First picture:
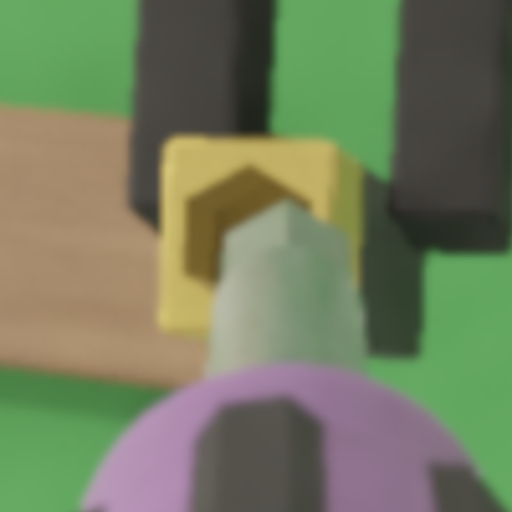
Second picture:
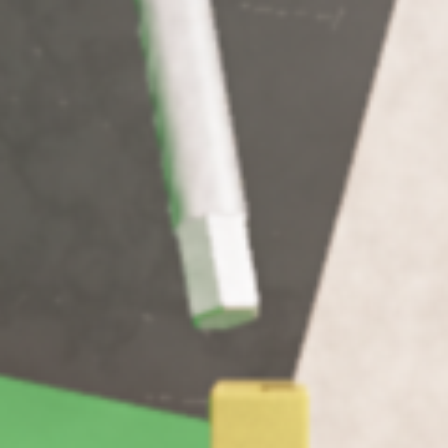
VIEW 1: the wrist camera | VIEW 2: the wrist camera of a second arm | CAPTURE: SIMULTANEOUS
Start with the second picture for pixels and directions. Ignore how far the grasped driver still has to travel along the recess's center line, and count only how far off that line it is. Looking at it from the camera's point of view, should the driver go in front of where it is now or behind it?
front
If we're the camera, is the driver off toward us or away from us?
away from us
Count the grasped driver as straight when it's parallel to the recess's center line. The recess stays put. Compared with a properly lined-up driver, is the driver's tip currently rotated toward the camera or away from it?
The tip is rotated 18° toward the camera.
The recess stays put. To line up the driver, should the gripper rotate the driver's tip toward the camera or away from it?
Rotate the tip 18° away from the camera.
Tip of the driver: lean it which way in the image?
Left
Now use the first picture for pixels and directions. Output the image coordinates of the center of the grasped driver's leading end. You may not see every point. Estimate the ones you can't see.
(287, 267)
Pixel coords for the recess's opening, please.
(247, 238)
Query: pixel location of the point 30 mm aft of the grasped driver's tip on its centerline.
(288, 439)
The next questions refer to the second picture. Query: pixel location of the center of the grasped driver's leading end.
(226, 319)
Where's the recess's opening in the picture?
(260, 387)
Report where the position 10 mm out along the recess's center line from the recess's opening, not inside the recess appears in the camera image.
(259, 288)
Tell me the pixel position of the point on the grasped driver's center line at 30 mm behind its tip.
(179, 44)
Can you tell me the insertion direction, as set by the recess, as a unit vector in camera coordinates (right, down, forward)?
[0.00, 0.98, 0.20]
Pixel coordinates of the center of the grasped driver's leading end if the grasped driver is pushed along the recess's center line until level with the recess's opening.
(226, 385)
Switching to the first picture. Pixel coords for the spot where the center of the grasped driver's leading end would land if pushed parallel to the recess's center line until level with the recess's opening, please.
(307, 274)
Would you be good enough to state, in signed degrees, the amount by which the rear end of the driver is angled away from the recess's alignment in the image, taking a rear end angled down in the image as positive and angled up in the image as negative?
+18°
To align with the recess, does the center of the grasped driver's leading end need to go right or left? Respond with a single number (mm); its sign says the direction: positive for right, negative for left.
-3.4
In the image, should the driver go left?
Yes
